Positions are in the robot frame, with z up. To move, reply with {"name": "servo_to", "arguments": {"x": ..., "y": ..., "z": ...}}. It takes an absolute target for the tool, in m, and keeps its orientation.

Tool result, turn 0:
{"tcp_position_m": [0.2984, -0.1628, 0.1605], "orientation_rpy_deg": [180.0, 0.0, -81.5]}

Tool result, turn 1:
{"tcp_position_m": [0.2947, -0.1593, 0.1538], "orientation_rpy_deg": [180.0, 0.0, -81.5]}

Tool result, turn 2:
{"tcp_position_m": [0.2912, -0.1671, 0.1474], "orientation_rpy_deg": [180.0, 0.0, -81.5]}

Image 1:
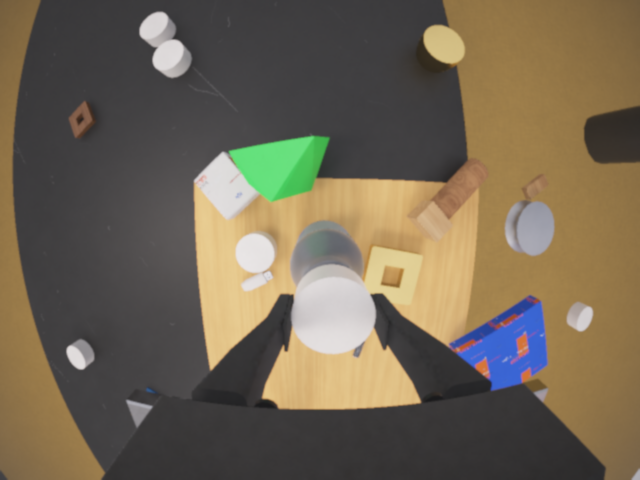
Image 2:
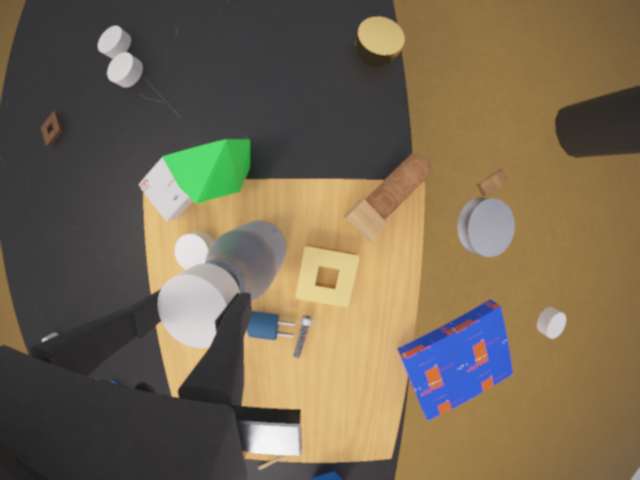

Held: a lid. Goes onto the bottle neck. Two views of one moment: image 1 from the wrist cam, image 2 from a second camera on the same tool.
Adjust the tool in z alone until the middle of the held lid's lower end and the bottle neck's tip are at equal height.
{"name": "servo_to", "arguments": {"x": 0.2912, "y": -0.1671, "z": 0.1305}}

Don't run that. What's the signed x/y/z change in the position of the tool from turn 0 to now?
[-0.0072, -0.0043, -0.0131]

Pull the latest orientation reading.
[180.0, 0.0, -81.5]
